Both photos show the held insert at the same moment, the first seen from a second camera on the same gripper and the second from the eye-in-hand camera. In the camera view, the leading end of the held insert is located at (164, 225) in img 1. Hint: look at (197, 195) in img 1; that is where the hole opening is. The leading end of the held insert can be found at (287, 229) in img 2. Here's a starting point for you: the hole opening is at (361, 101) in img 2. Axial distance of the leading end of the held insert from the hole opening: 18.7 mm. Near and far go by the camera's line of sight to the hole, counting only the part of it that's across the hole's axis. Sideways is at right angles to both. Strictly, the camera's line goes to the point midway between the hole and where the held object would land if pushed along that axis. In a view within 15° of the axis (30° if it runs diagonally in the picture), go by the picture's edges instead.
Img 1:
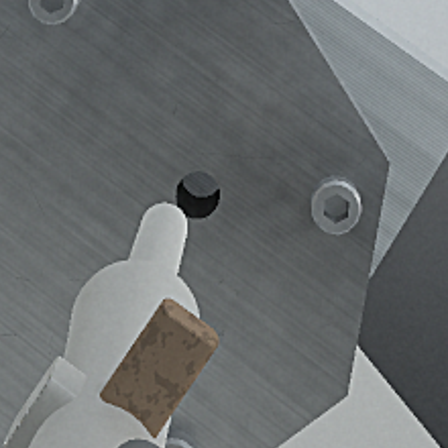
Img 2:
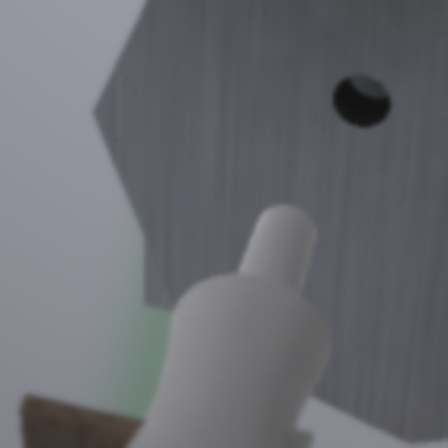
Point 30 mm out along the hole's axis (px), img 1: (168, 324)
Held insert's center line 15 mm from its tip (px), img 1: (137, 317)
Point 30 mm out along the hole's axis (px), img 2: (277, 269)
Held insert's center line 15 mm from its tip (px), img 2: (253, 328)
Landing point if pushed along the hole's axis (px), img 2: (337, 132)
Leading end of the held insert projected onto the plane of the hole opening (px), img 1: (183, 162)

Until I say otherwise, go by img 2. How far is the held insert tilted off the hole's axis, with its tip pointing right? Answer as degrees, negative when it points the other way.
-5

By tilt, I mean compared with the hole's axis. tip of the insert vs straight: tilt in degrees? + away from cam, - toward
+4°

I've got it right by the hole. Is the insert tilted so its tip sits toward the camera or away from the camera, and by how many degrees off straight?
Tip away from the camera, 4°

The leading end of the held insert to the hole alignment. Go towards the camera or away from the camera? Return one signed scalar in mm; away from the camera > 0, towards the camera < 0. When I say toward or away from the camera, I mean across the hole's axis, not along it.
-4.3

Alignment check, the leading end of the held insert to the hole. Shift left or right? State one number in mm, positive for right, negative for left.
+0.8

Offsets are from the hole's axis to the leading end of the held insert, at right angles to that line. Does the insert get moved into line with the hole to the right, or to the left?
right

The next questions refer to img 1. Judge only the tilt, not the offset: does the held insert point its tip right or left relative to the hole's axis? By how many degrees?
0 degrees
